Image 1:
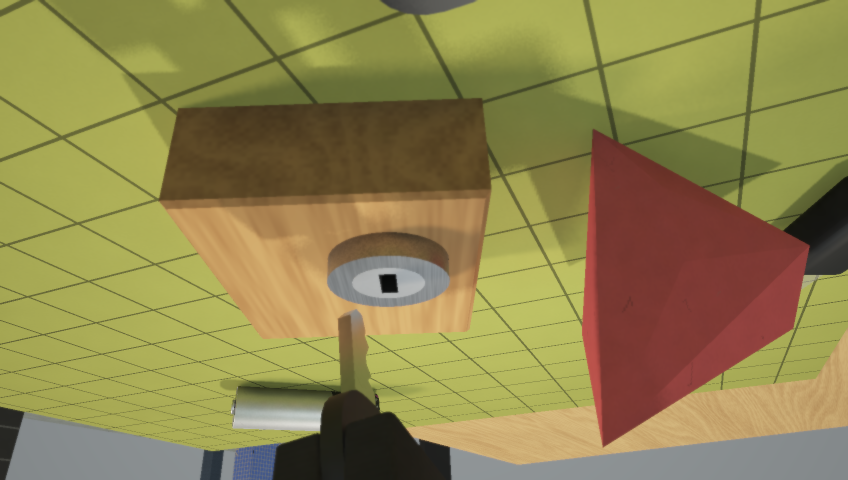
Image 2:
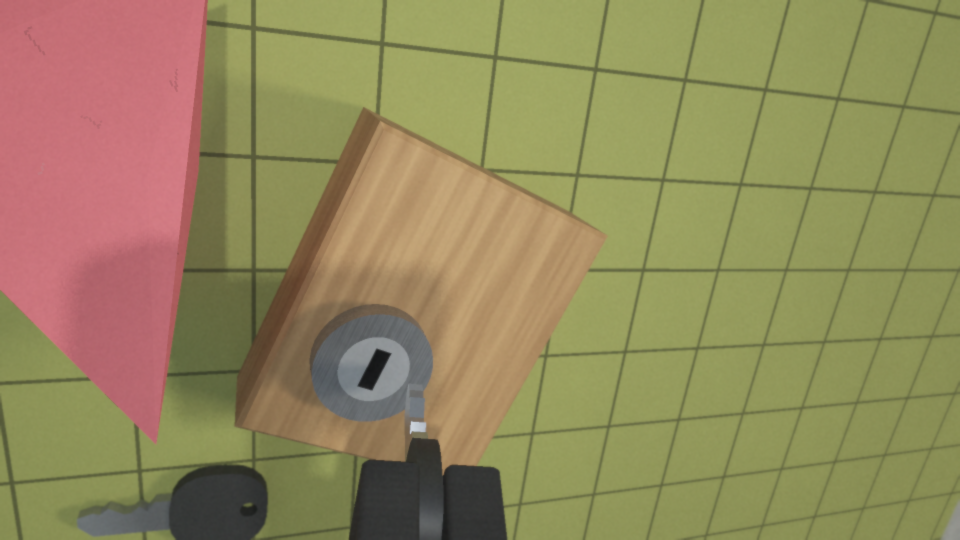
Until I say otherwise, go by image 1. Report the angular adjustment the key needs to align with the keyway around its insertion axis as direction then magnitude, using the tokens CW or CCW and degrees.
CW 19

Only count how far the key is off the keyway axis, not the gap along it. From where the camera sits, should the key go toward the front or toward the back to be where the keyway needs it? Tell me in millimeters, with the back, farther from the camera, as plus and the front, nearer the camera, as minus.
-2 mm

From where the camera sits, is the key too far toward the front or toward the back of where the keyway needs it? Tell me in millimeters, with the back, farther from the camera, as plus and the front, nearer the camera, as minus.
+2 mm

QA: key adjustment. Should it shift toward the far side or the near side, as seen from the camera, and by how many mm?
Near side, 2 mm

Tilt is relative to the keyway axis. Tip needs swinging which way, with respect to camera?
Toward the camera.

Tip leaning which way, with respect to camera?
Away from the camera.

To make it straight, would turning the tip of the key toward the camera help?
Yes

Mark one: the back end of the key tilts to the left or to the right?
right

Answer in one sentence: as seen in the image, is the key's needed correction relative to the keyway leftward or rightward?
Its needed correction is rightward.

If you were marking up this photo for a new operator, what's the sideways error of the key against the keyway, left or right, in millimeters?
Left, 7 mm
